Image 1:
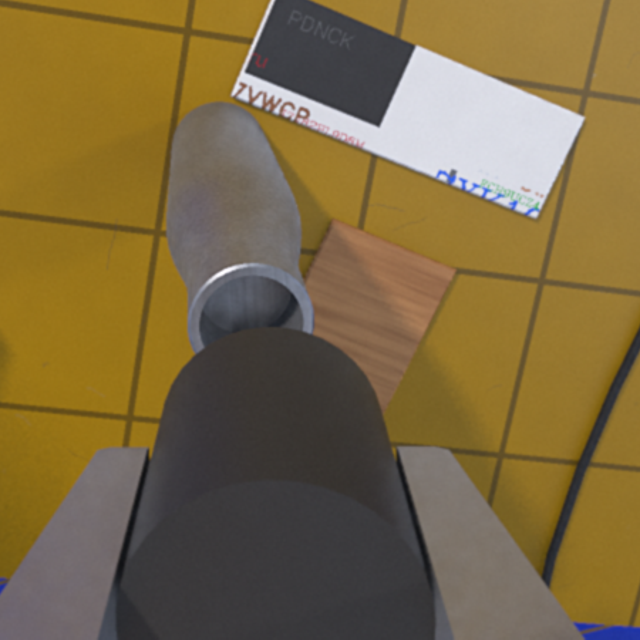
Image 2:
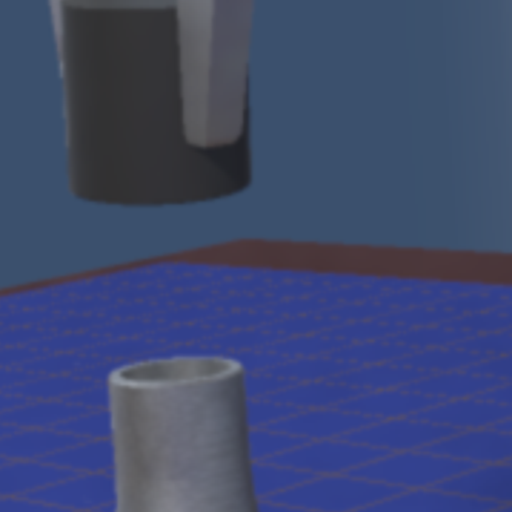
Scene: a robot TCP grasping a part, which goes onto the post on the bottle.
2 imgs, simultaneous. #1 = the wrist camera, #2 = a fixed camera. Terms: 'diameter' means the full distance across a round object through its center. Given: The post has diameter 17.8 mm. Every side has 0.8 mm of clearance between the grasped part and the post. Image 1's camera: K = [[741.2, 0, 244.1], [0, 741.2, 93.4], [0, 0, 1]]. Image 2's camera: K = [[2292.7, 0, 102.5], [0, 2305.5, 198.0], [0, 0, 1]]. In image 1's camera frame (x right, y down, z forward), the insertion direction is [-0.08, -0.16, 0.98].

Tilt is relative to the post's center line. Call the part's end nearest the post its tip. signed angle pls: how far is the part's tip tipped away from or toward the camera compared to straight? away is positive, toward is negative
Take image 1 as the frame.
+2°

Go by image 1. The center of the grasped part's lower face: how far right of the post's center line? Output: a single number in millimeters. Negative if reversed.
0.1

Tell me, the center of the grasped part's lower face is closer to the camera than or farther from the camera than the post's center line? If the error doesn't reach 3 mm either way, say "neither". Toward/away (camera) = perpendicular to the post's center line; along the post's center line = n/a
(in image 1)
neither

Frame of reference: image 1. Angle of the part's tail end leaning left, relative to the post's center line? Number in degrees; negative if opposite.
6

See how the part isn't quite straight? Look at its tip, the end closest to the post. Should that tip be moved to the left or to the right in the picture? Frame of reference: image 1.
Left

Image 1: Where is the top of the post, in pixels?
(251, 324)

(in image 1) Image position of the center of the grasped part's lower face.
(271, 430)

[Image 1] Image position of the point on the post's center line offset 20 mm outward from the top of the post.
(267, 408)

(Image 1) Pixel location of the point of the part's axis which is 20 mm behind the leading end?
(274, 578)

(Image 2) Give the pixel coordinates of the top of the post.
(175, 370)

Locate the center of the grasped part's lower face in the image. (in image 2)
(160, 186)

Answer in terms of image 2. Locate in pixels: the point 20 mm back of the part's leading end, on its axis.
(153, 31)

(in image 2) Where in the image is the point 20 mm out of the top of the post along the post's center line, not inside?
(163, 217)

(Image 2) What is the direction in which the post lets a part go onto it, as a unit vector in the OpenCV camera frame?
[0.08, 0.99, 0.11]

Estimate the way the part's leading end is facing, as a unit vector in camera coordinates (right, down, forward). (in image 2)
[0.05, 0.98, 0.21]

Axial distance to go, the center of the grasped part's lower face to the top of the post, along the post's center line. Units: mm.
24.1 mm

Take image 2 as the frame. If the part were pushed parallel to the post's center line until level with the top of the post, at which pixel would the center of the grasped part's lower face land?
(174, 370)

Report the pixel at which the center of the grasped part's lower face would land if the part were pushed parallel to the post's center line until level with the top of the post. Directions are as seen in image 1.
(252, 324)
